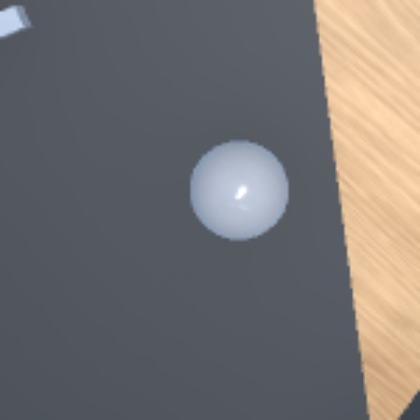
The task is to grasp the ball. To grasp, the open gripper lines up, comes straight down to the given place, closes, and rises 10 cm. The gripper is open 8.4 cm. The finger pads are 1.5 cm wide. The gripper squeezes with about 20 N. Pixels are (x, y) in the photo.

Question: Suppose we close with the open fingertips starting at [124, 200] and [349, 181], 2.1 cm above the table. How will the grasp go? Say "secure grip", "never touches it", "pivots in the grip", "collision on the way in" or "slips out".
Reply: secure grip
